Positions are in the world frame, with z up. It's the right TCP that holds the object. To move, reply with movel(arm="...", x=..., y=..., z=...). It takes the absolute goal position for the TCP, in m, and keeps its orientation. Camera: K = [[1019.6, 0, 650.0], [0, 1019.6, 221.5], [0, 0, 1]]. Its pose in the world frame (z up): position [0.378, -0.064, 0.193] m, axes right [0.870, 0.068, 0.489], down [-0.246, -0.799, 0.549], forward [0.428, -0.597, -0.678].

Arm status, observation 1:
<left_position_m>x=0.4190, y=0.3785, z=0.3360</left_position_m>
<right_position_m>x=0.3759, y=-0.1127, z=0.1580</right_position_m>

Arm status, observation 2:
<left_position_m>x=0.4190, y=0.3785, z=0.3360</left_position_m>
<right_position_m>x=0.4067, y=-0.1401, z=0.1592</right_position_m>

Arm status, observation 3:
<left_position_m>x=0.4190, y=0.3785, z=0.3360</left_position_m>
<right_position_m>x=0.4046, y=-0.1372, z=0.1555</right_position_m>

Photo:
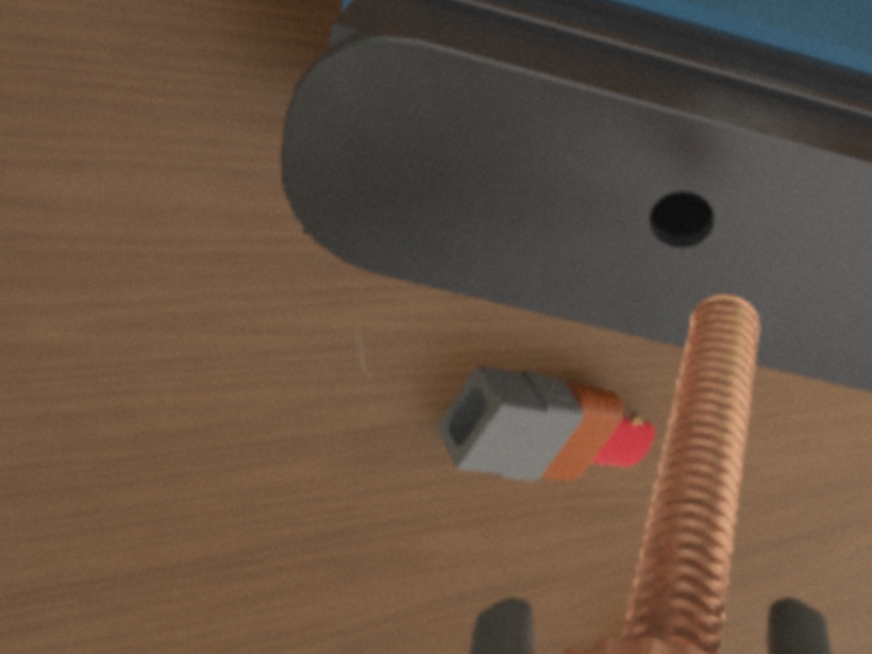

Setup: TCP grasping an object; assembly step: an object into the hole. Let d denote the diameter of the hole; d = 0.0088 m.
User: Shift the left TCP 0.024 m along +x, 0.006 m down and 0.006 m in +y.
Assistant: movel(arm="left", x=0.4430, y=0.3845, z=0.3300)
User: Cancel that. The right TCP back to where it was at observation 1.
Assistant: movel(arm="right", x=0.3759, y=-0.1127, z=0.1580)
